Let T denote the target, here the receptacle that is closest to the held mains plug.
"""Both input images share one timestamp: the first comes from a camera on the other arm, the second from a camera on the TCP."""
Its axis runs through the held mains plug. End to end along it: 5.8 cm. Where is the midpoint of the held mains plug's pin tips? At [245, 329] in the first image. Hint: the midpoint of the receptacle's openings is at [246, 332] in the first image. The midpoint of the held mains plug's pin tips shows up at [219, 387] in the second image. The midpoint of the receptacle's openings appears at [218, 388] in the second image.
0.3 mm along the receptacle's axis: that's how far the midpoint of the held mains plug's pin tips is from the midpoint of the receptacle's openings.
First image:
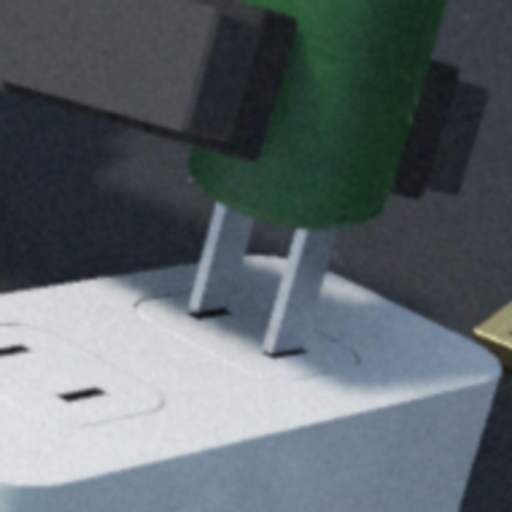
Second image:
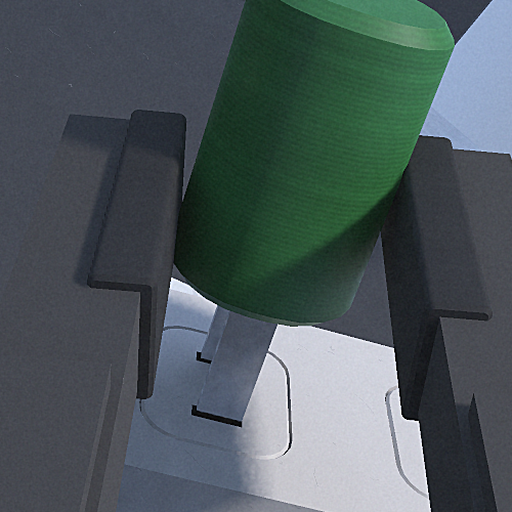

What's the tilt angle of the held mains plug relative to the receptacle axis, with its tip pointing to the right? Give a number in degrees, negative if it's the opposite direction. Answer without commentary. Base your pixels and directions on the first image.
-1

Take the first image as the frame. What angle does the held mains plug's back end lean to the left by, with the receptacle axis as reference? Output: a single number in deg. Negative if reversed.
-1

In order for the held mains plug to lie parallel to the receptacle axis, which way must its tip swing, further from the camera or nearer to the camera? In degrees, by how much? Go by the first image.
1 deg nearer
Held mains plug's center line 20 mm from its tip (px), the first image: [287, 178]
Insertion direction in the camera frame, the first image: [-0.17, 0.86, 0.47]
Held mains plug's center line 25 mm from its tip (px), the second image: [274, 233]
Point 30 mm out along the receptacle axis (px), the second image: [285, 204]
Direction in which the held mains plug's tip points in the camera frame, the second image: [-0.31, 0.87, 0.39]
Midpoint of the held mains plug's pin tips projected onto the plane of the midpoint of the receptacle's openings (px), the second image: [219, 389]
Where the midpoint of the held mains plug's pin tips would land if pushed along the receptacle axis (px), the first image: [244, 332]
